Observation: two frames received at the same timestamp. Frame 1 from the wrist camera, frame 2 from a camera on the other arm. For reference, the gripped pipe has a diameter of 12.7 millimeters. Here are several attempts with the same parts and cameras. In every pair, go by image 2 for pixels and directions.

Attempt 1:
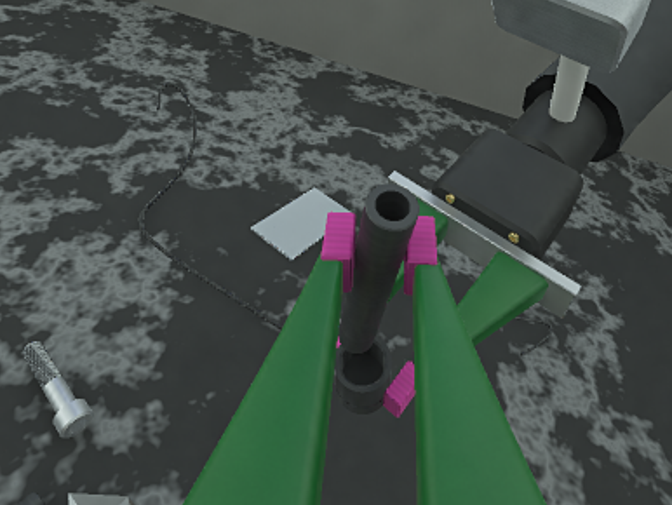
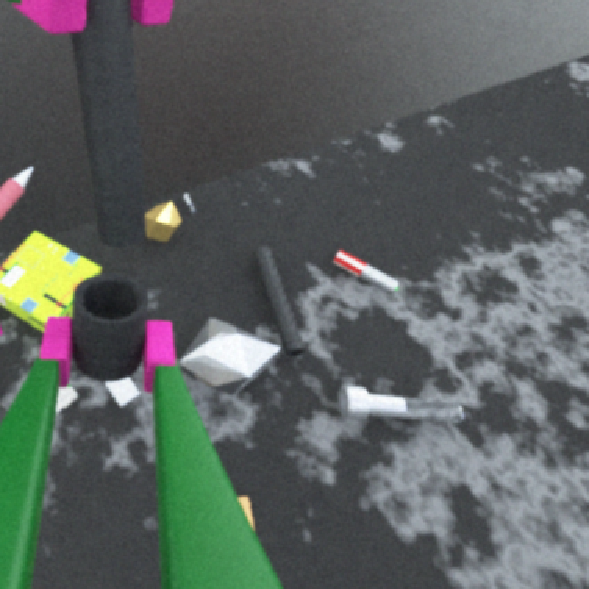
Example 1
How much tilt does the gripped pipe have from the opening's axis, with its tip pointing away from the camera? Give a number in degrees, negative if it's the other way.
0
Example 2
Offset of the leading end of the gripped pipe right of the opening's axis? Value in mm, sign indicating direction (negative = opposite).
+2.1
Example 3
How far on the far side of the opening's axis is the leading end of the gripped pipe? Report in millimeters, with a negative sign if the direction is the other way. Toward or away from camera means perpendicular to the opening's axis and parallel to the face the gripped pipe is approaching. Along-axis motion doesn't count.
+1.1
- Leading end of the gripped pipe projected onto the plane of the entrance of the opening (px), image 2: (118, 294)

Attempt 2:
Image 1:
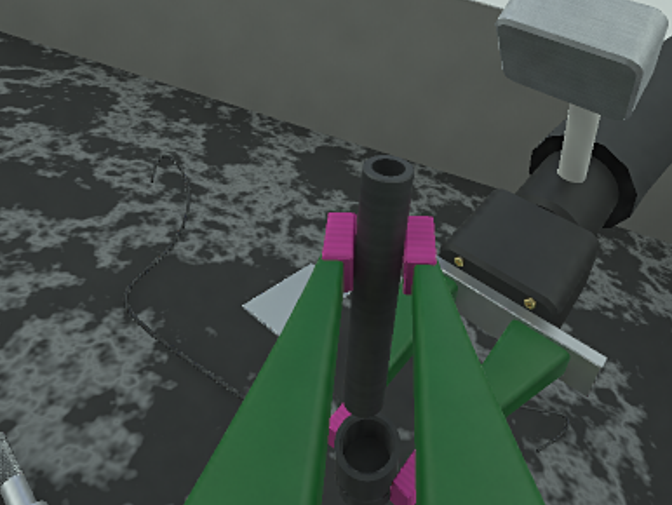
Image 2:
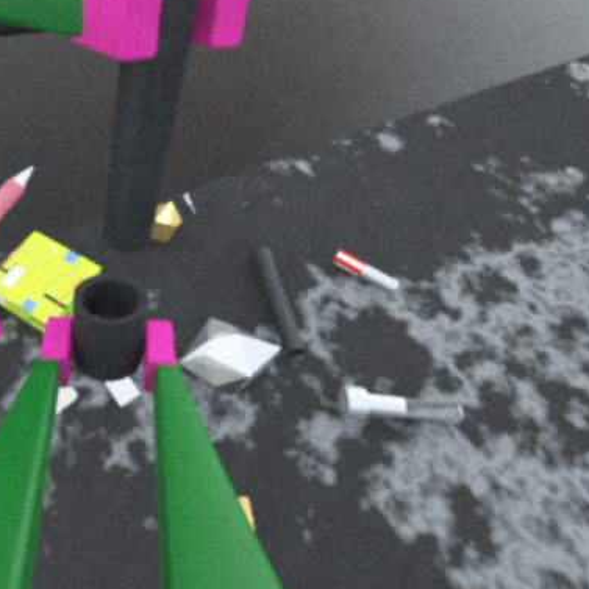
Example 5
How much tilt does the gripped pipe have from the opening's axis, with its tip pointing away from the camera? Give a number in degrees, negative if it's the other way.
+9
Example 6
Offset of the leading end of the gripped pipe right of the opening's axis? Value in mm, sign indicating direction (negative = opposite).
+3.2
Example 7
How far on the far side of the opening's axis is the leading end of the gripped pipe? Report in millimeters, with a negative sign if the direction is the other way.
-1.3
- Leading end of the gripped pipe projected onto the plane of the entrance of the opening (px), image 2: (121, 300)

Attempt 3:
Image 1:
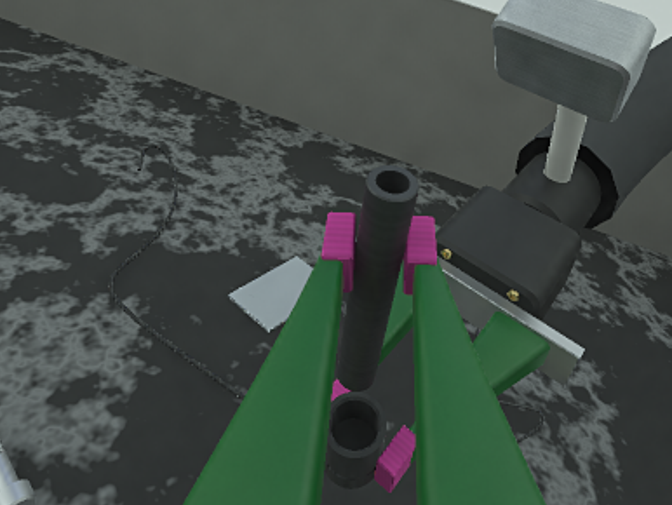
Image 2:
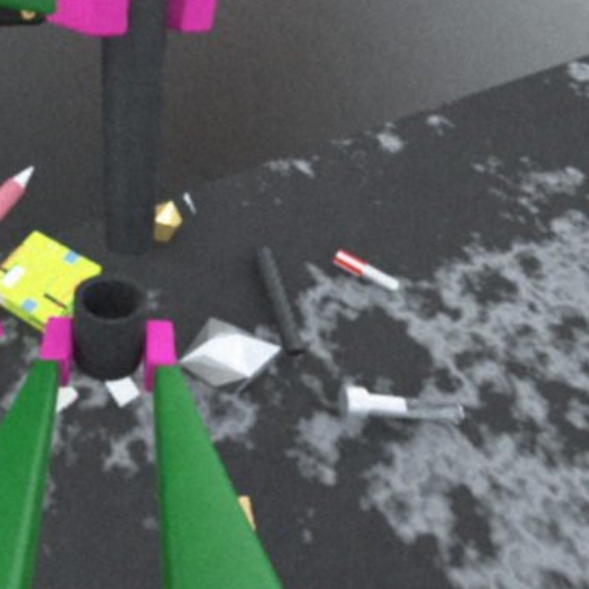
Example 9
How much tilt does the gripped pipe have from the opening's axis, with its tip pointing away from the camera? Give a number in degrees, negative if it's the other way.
+2
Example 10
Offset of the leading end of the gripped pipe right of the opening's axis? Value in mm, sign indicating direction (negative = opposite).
+4.0
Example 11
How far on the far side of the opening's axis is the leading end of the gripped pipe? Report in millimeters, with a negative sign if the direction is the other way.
-3.5
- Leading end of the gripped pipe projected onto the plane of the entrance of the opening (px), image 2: (124, 306)

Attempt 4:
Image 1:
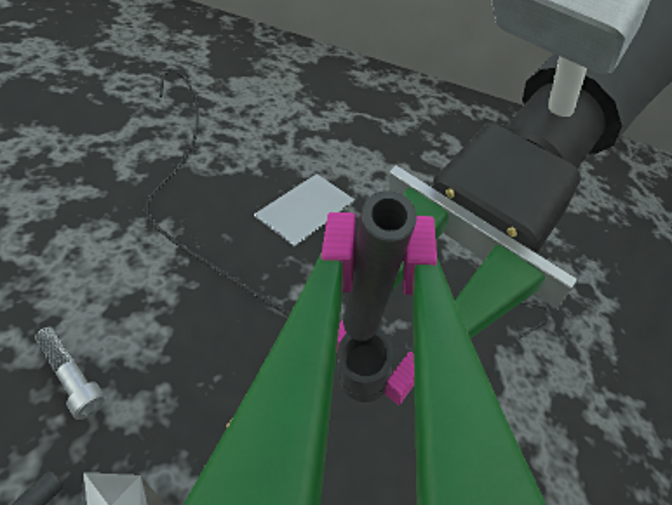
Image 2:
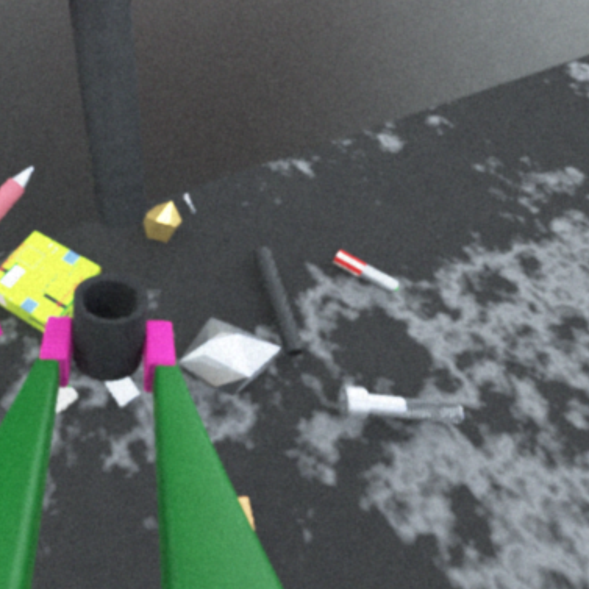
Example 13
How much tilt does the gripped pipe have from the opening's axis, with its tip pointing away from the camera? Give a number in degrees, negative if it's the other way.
-2
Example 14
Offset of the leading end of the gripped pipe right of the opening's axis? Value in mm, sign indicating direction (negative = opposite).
+1.7
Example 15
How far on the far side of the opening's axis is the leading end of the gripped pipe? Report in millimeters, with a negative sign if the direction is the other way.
+0.5
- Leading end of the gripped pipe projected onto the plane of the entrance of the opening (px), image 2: (116, 295)

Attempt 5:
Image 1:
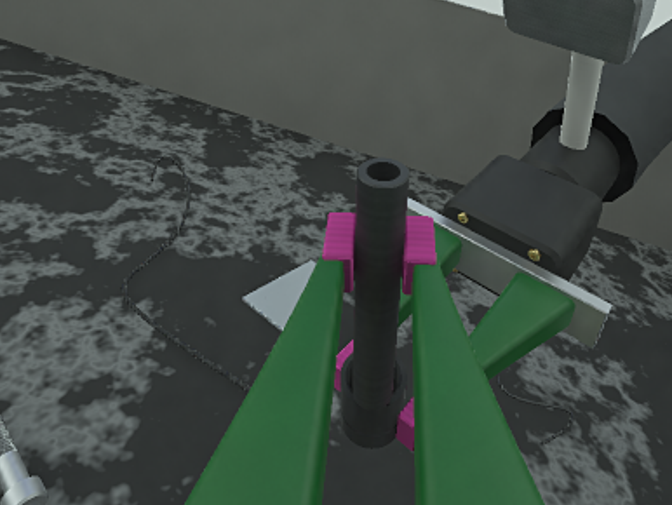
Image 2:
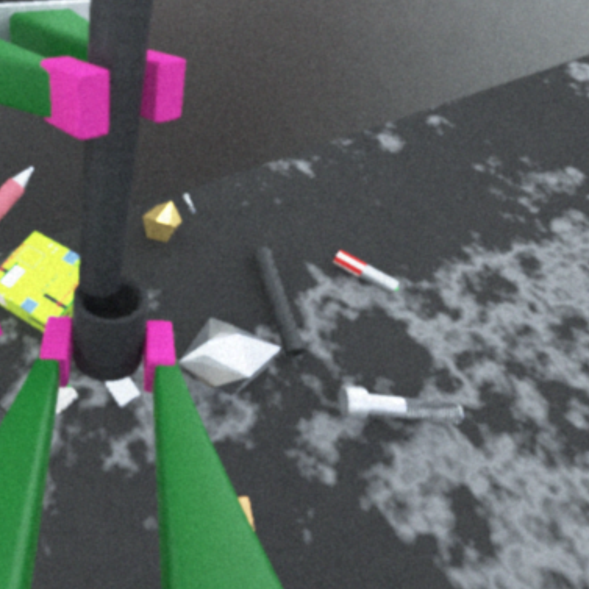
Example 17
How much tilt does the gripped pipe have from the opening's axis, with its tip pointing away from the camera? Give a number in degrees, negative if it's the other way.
+3
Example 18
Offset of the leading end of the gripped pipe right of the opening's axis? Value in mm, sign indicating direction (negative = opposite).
-3.4
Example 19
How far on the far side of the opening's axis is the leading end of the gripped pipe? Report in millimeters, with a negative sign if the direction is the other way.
+4.9
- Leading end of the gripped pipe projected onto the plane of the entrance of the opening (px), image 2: (99, 284)

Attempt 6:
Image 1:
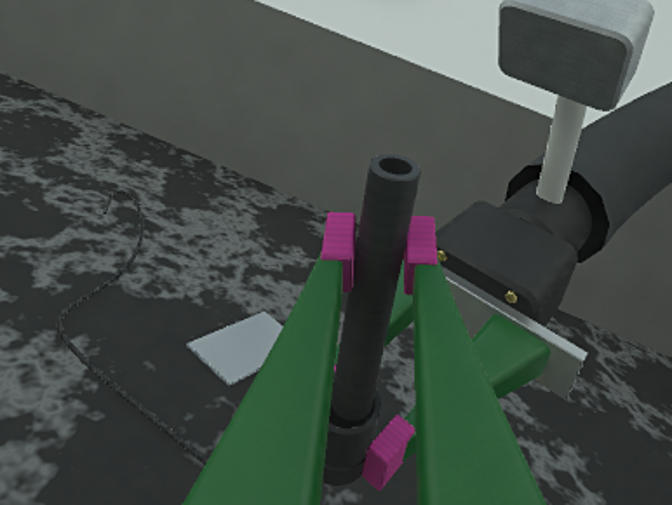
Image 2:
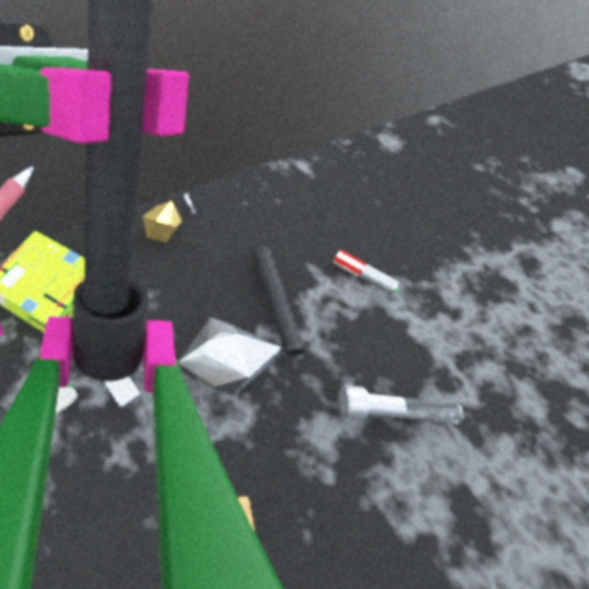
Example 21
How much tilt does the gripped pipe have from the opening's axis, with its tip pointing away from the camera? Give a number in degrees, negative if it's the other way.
0
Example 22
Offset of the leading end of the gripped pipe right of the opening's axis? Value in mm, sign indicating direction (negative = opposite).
-1.4
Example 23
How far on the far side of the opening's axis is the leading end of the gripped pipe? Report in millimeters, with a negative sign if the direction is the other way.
-0.9
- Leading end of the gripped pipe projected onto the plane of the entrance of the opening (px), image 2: (105, 298)
